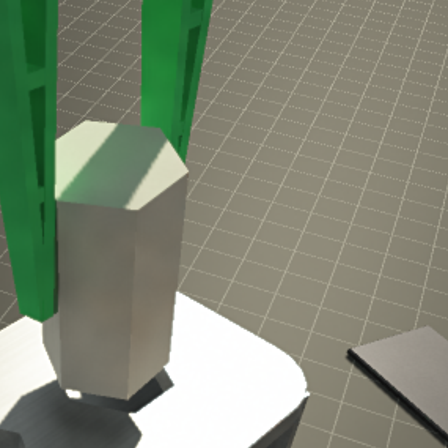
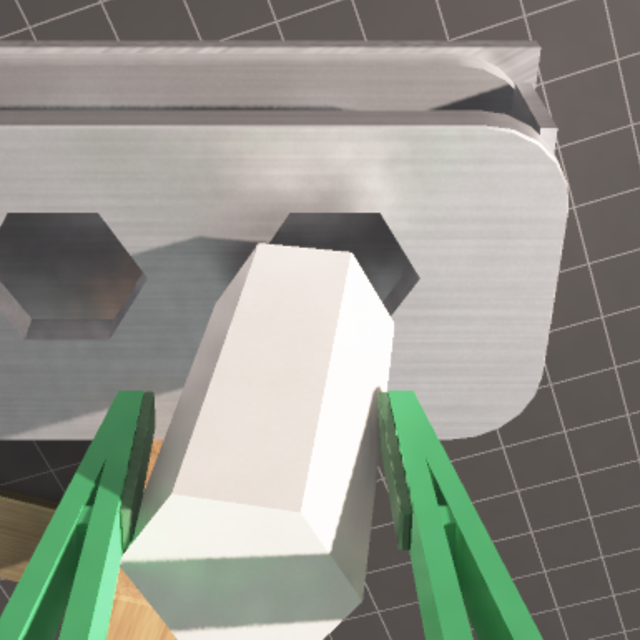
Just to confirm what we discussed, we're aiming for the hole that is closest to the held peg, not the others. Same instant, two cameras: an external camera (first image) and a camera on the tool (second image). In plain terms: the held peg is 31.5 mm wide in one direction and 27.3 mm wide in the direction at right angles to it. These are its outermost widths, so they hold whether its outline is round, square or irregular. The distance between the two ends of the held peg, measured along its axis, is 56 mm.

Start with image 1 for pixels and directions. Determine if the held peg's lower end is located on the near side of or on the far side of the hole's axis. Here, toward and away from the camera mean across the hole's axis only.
near side
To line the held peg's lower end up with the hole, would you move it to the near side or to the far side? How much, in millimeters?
far side, 5.0 mm
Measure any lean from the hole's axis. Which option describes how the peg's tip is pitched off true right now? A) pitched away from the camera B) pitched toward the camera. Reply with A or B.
A
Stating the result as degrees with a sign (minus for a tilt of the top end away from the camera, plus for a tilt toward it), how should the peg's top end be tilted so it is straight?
-9°
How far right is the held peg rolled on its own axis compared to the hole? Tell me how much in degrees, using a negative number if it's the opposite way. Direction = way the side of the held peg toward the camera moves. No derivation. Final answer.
0
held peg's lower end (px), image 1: (105, 352)
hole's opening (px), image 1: (112, 371)
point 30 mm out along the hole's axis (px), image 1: (129, 274)
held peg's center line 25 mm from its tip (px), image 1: (107, 276)
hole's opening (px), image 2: (332, 278)
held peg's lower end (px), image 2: (303, 313)
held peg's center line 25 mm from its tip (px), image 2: (279, 411)
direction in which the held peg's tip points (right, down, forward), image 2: [0.18, -0.45, 0.87]
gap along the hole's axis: 9.8 mm
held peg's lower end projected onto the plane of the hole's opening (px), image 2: (301, 281)
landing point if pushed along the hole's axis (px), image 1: (100, 382)
